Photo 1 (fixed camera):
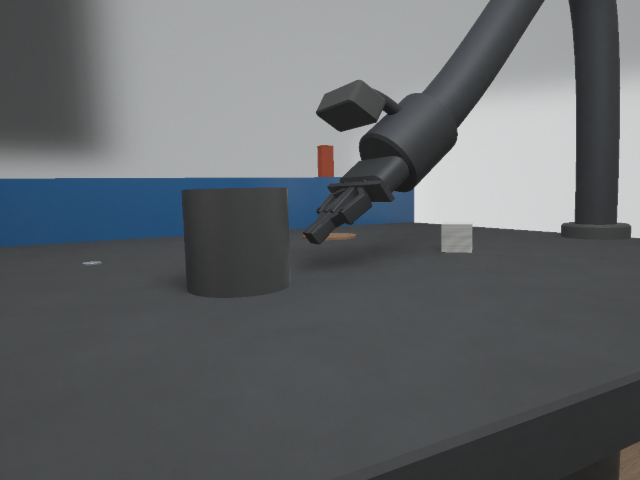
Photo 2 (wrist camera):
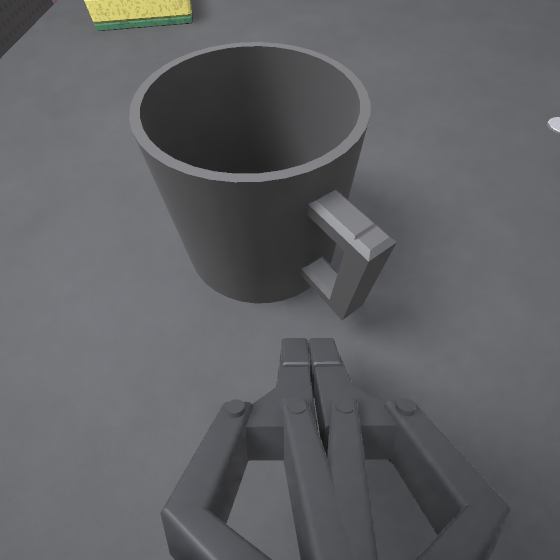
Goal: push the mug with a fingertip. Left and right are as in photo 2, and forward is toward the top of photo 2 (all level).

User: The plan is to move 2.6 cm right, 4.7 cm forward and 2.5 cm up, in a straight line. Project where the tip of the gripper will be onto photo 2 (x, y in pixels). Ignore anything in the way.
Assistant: [377, 207]

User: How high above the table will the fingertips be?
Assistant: 5.7 cm

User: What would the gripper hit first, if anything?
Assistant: The mug

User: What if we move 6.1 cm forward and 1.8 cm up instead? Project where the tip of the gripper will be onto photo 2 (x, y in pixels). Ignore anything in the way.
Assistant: [304, 192]

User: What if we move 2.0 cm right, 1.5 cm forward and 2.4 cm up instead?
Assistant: [373, 286]

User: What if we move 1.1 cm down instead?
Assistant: [305, 363]

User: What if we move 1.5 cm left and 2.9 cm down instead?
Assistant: [267, 373]

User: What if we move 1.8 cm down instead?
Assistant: [304, 367]

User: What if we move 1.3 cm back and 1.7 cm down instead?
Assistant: [305, 400]
